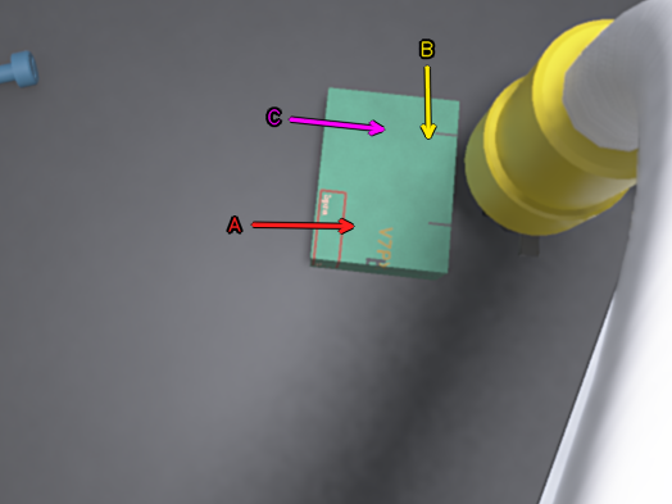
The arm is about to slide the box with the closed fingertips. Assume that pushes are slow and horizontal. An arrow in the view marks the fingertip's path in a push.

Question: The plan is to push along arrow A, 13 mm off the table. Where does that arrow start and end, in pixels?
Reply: From [253, 224] to [351, 226]

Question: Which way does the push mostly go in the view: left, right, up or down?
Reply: right

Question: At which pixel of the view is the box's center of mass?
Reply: [382, 185]

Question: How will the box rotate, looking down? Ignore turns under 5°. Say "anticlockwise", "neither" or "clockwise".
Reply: anticlockwise
